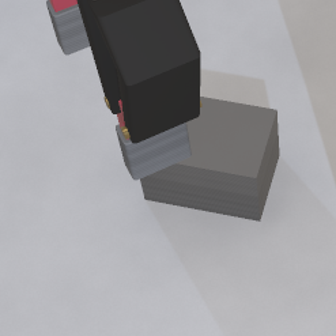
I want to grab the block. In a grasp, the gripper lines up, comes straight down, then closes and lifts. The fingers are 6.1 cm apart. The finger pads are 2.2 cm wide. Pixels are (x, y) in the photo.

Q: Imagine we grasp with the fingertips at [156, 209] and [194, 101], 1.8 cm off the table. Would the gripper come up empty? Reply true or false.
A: false
